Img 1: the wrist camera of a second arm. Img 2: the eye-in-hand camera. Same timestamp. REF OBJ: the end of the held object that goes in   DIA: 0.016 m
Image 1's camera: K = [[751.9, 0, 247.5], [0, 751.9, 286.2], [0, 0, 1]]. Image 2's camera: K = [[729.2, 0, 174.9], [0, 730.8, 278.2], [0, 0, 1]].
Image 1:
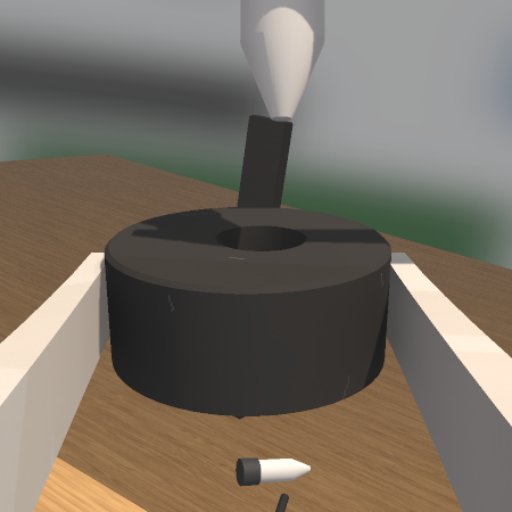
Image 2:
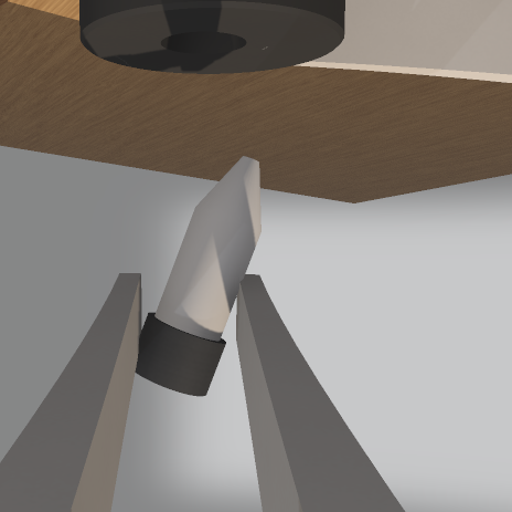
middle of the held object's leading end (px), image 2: (251,159)
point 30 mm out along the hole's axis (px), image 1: (261,95)
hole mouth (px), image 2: (203,43)
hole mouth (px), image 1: (261,237)
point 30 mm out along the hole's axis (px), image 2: (202,175)
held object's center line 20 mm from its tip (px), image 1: (282,13)
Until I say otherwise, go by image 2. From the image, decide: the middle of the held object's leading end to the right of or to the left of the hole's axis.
right
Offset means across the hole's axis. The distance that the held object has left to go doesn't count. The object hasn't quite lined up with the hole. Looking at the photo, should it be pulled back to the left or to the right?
It should be pulled back to the left.
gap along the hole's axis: 26.7 mm
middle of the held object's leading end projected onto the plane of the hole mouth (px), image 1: (279,253)
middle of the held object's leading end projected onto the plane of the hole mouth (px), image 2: (252,38)
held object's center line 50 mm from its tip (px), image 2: (173,364)
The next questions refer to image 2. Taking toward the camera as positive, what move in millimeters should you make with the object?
-3.7 mm
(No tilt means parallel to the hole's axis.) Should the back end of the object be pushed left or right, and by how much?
Right, 20.4°
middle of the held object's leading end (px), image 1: (281,118)
